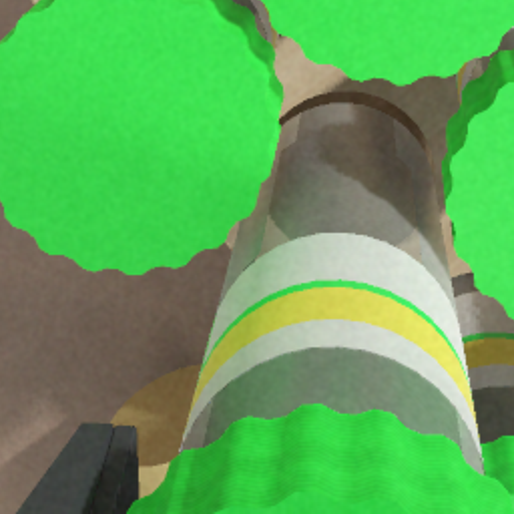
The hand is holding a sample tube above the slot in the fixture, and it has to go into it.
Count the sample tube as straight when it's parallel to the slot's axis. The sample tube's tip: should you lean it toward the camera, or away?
toward

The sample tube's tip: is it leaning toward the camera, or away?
away

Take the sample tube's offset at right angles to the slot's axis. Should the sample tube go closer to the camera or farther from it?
Farther

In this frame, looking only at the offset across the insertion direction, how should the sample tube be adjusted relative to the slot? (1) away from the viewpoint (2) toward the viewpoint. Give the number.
1
